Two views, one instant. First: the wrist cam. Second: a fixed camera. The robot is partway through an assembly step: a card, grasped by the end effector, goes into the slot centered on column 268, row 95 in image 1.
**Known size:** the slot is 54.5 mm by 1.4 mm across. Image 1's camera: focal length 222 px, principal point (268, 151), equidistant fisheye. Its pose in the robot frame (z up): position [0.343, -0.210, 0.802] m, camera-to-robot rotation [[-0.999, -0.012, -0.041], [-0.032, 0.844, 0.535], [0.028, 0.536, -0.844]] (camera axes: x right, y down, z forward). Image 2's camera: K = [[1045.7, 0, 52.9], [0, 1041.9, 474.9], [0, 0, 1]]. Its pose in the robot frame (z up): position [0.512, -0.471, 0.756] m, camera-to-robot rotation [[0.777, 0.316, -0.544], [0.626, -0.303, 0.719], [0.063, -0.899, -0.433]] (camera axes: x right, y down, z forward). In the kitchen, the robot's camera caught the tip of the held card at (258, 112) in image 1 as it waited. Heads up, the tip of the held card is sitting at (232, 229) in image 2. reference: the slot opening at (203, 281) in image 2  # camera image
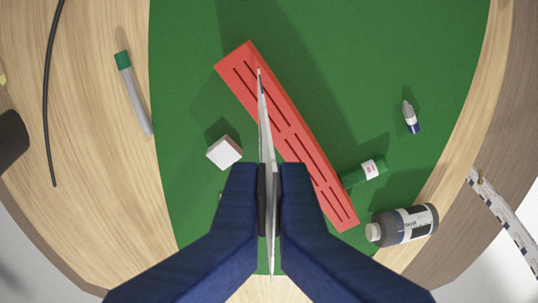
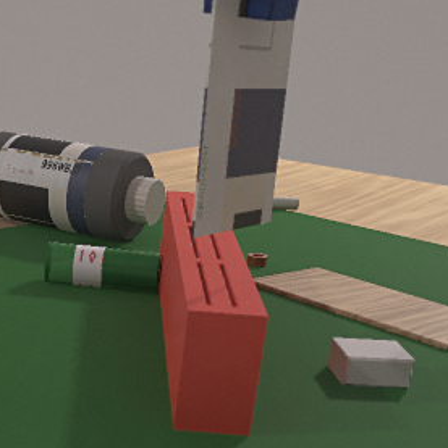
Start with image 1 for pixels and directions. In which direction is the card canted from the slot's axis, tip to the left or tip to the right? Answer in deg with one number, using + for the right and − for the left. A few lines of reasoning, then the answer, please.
Tip at (258, 112)
50 mm back along its center line: (264, 166)
If it were straight, that would be at (257, 162)
The difference has a component of 6.7 px to the right
At about 2.6 px/mm, that's 6.7 / 2.6 = 2.6 mm
Its rear end leans asin(2.6 / 50) = 3° that way, so its tip points to the left
Answer: -3

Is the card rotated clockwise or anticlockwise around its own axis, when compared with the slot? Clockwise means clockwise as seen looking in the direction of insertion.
clockwise

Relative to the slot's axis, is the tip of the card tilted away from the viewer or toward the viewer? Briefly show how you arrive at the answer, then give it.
If it were straight, the card would be seen about 22° from end-on
It's seen about 25° from end-on
Its rear end leans 25 - 22 = 3° away from the viewer, so its tip points toward the viewer
Answer: toward

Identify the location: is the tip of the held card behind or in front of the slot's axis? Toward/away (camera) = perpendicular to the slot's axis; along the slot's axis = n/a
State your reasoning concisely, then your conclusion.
Image 1: tip at (258, 112), slot at (268, 95)
Image 2: tip at (232, 229), slot at (203, 281)
Let g be the gap along the axis, d the offset away from image 1's camera, and s the offset to the right in image 1
s ≈ -5.9 mm
In image 1 it looks 9.3 mm out along the axis: 0.31 g + 0.95 d + 0.06 s = 9.3
In image 2 it looks 17.8 mm out along the axis: 0.97 g + 0.22 d + 0.11 s = 17.8
Solving: g = 18.1 mm, d = 4.3 mm
Answer: behind

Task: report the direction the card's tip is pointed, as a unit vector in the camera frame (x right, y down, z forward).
[-0.08, -0.57, 0.82]

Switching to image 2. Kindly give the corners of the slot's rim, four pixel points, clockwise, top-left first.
(197, 262), (201, 262), (211, 303), (207, 303)

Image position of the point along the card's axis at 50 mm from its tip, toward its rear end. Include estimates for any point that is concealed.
(250, 67)

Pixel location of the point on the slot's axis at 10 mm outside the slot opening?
(207, 252)

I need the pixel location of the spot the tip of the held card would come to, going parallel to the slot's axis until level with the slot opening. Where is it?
(225, 283)

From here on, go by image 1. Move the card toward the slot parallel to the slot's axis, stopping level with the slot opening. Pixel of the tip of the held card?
(259, 101)
